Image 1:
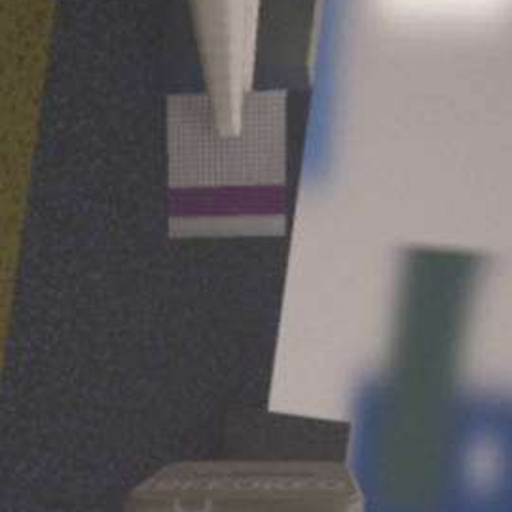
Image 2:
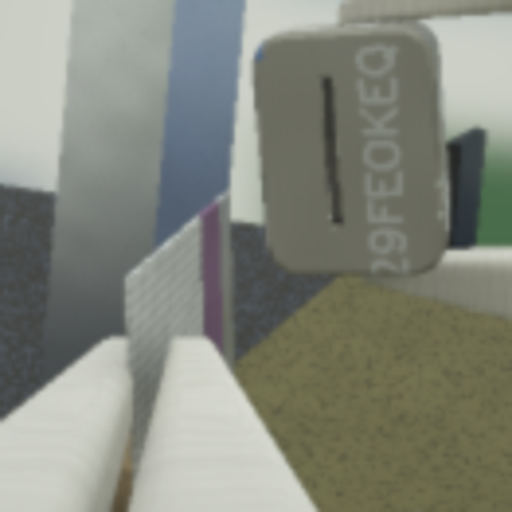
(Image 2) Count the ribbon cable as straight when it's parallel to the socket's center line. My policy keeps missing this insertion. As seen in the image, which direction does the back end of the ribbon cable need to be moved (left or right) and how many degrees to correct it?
Right, 2 degrees
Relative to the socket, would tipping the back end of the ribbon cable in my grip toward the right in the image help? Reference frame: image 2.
Yes
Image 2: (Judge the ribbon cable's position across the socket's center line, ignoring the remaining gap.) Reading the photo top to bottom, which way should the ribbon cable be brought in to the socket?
Toward the top
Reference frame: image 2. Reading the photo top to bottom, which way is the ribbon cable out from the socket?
Toward the bottom
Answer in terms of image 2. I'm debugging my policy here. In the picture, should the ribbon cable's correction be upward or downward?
Upward
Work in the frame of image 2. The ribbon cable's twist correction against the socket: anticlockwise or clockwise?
The twist correction is anticlockwise.
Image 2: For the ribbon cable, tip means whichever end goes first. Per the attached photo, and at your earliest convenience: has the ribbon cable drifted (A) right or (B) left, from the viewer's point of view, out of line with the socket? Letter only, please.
B
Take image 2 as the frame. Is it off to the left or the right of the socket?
left
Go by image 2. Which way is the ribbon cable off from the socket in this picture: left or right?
left
